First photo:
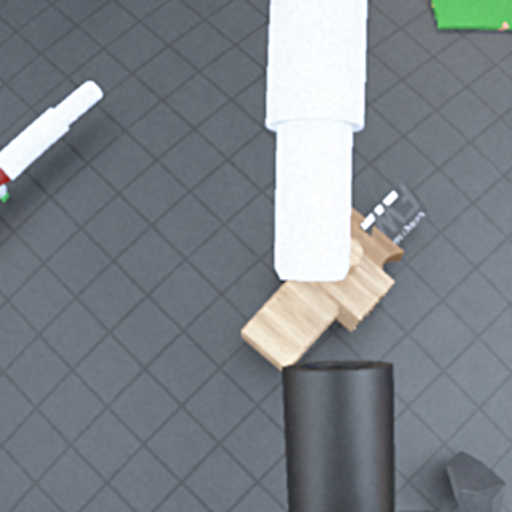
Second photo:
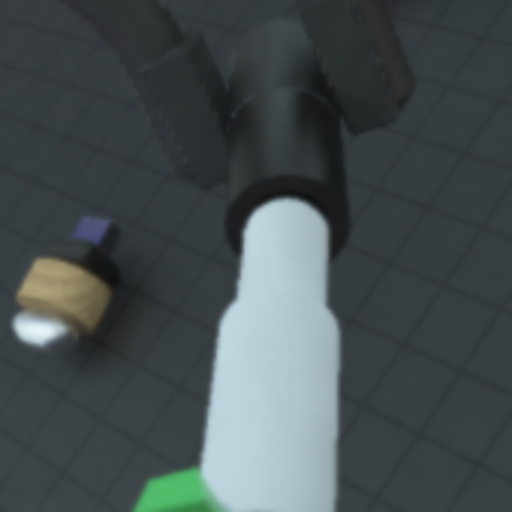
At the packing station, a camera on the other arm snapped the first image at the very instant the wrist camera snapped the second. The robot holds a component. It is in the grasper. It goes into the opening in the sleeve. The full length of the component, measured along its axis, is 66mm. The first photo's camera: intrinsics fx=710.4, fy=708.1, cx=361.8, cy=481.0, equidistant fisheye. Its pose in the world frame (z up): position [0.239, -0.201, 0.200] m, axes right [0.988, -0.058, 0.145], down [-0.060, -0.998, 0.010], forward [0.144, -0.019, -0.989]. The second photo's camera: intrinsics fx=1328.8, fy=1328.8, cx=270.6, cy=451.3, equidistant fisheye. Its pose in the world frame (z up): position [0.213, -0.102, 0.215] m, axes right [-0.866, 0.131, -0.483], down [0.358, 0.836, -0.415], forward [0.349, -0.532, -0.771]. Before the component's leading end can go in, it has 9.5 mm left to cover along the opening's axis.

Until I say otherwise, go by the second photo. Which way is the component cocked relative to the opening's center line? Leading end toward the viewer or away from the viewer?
Away
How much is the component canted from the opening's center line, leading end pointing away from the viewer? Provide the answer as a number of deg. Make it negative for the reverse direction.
2.2
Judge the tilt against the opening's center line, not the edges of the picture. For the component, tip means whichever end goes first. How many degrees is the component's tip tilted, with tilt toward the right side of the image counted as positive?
3.5°
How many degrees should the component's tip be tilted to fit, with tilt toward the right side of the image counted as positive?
-3.5°
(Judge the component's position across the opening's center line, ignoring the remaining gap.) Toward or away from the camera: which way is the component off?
Toward the camera
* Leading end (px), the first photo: [311, 278]
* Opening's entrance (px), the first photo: [337, 365]
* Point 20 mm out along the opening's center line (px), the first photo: [333, 186]
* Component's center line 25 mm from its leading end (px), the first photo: [317, 40]
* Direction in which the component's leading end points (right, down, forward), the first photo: [-0.02, 0.95, 0.31]
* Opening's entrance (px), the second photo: [287, 226]
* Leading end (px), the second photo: [287, 228]
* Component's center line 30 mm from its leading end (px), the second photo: [269, 457]
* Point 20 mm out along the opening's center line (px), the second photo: [292, 360]
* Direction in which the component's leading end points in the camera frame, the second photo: [0.05, -0.68, 0.73]
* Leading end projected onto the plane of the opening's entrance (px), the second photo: [285, 170]
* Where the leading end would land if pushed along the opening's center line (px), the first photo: [314, 371]
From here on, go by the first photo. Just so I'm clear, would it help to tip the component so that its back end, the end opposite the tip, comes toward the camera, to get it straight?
No
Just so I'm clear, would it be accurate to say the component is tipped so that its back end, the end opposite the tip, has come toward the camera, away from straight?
Yes
